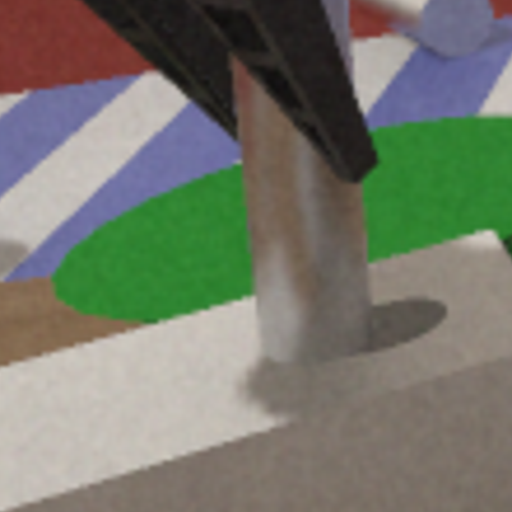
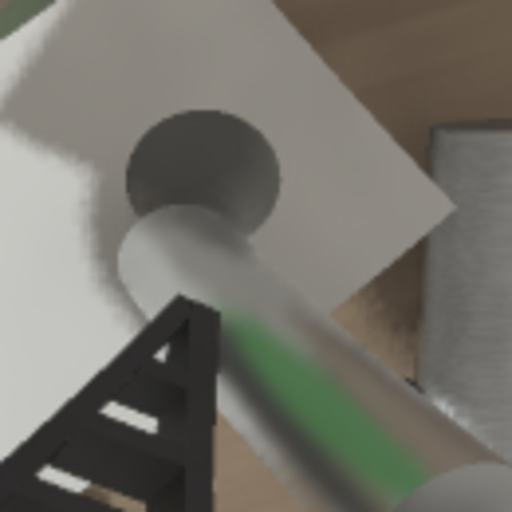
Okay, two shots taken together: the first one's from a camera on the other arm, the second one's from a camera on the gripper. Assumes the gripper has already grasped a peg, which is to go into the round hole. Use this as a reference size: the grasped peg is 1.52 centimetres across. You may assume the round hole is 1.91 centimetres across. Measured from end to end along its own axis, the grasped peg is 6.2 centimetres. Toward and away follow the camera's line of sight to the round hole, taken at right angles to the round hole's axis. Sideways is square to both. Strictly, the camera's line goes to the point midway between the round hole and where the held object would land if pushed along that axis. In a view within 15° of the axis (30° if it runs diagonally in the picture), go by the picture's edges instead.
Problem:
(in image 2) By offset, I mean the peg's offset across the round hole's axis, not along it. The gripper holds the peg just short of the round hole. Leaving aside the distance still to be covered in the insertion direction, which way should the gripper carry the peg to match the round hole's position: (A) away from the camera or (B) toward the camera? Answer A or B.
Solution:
B
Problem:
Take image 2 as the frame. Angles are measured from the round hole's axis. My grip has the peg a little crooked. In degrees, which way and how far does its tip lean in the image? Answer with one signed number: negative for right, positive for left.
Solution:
9°
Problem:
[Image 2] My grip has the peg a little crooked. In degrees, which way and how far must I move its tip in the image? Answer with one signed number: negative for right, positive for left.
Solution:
-9°
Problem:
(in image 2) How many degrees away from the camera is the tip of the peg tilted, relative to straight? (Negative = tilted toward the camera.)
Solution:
-11°
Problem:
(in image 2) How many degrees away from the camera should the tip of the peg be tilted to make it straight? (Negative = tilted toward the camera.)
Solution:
11°
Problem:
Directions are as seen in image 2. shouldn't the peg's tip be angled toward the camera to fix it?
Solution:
no
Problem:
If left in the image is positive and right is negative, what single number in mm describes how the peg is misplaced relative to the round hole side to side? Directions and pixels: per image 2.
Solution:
+7 mm
